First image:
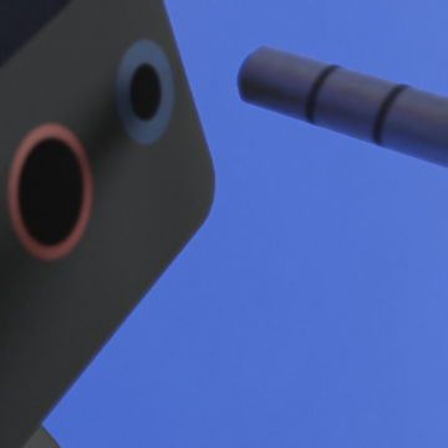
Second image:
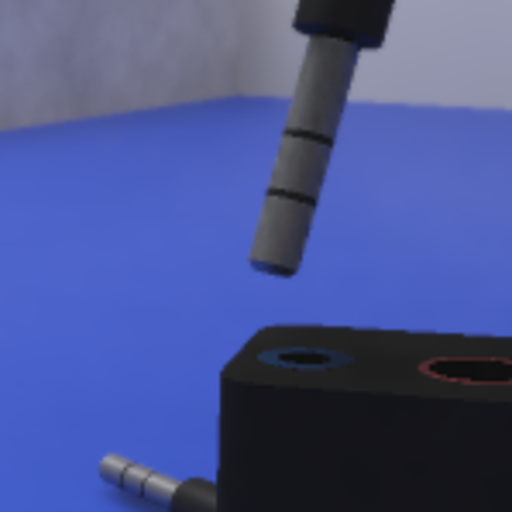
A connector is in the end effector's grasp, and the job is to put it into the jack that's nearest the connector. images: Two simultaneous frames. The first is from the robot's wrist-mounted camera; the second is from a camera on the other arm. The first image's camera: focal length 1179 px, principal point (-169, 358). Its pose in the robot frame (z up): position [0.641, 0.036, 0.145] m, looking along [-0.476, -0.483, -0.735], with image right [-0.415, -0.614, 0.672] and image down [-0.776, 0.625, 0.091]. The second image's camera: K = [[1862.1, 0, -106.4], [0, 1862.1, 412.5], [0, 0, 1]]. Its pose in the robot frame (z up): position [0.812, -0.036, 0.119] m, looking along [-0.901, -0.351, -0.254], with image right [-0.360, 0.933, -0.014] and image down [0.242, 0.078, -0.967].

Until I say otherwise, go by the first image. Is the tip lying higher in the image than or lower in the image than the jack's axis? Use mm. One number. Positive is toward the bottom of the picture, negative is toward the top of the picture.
-1.2
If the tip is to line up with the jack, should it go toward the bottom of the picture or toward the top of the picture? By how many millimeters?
1.2 mm down
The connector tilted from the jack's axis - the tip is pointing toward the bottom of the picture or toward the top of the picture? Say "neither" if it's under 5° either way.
up
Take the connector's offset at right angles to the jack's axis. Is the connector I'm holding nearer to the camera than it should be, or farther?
It's farther than it should be.
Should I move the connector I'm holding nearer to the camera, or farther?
I should move it nearer.
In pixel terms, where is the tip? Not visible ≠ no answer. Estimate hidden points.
(249, 72)
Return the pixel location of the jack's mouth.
(145, 92)
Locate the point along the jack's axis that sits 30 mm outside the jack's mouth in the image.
(417, 68)
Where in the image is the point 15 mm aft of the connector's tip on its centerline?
(376, 110)
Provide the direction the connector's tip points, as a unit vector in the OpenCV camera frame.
[-0.64, -0.42, 0.65]
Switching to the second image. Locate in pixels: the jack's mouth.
(304, 358)
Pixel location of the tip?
(270, 273)
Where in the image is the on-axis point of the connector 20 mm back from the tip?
(314, 115)
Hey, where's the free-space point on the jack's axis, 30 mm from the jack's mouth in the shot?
(315, 112)
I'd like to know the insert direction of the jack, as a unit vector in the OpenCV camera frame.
[0.01, 0.97, 0.25]
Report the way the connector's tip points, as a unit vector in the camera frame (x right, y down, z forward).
[-0.26, 0.96, 0.05]
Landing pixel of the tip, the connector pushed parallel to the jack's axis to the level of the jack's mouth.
(267, 354)
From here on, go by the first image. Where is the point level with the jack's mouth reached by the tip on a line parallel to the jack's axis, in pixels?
(167, 79)
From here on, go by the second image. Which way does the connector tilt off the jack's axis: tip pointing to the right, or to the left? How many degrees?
13.1° left
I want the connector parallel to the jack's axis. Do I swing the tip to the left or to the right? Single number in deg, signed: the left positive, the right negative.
-13.1
